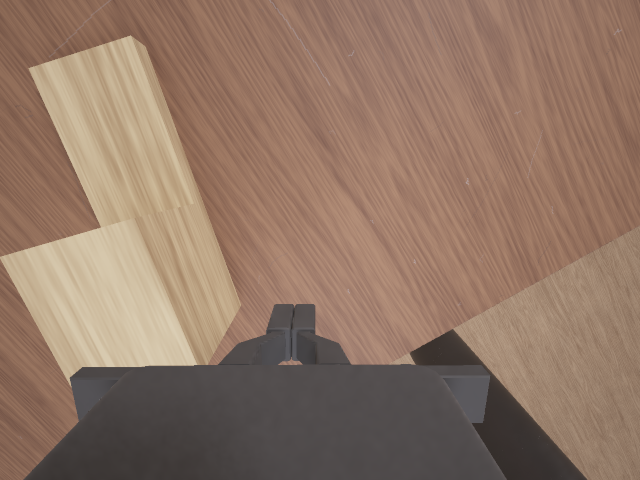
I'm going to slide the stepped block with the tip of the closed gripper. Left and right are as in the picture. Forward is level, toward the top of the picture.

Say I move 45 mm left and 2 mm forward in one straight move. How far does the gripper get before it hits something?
About 36 mm
